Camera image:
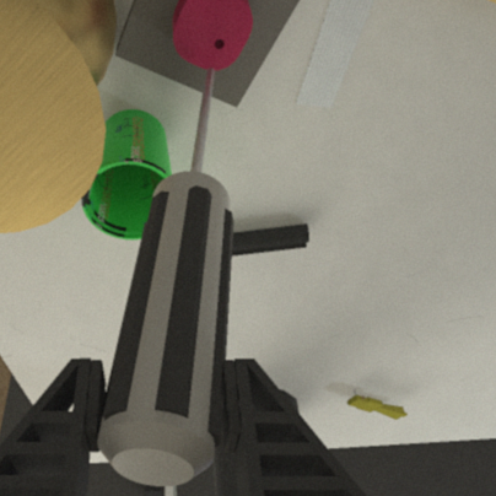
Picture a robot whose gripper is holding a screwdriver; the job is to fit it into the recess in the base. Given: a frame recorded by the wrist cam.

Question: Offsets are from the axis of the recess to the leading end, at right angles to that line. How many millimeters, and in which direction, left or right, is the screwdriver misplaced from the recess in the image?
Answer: 4 mm, left
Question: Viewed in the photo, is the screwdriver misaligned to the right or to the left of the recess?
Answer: Left
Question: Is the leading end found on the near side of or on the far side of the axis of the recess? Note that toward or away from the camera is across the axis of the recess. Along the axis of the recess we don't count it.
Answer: far side
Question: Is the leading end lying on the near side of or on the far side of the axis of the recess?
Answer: far side
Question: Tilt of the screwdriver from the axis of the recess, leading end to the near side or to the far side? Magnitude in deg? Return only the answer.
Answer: 4.2° to the far side
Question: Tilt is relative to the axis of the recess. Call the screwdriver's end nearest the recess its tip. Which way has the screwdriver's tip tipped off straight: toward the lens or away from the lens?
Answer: Away from the lens, by 4.2°.
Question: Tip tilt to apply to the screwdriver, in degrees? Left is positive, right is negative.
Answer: +6.9°
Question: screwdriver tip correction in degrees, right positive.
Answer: -6.9
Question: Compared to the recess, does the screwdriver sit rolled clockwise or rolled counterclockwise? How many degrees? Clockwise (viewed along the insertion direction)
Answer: Hard to tell from this view: somewhere between 6.0° clockwise and 26.0° counterclockwise. A closer look or another angle would help.
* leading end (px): [210, 71]
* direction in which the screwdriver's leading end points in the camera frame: [0.13, -0.75, 0.65]
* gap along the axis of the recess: 4 mm
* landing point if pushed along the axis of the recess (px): [209, 66]
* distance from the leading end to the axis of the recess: 8 mm
